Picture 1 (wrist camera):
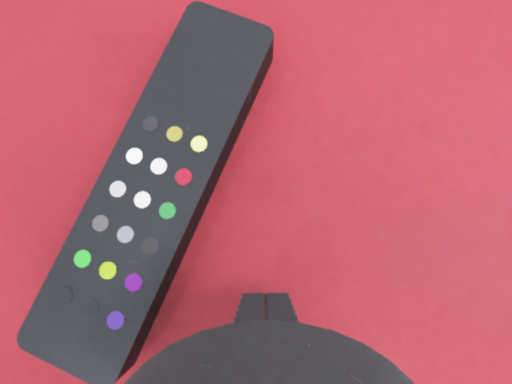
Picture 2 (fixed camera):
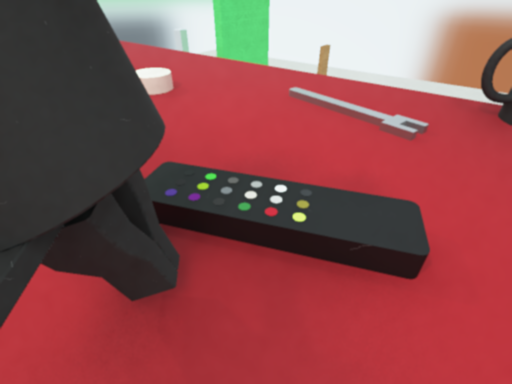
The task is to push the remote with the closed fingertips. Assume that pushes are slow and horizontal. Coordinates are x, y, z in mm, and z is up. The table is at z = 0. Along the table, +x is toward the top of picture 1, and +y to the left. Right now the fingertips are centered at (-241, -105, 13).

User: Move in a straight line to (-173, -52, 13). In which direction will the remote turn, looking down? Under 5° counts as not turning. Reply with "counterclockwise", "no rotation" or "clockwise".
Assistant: no rotation

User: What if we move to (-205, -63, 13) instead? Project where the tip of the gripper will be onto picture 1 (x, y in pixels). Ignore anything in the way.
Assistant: (170, 230)

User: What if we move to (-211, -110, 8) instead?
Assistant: (276, 243)
